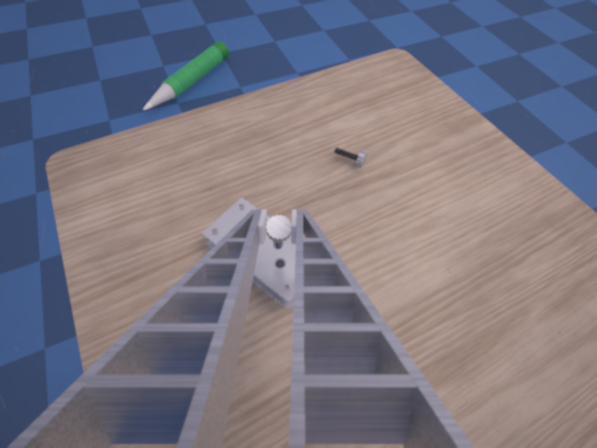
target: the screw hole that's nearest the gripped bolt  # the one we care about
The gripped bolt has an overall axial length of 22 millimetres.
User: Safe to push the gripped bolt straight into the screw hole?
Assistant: No. Swing the gripped bolt's rear end 3 degrees left and 6 degrees away from the camera, pivoting on its lower end. Shift the gripped bolt 0.0024 m towards the camera. Then slide it straight in.
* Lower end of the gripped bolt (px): (278, 245)
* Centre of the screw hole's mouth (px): (279, 263)
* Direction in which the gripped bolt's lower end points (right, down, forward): [-0.09, 0.44, 0.89]
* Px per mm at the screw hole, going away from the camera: 1.7
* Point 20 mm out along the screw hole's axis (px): (279, 246)
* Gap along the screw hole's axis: 0.0169 m
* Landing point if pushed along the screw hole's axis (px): (278, 259)
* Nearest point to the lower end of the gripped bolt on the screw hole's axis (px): (279, 249)
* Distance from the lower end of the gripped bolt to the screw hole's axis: 0.0024 m
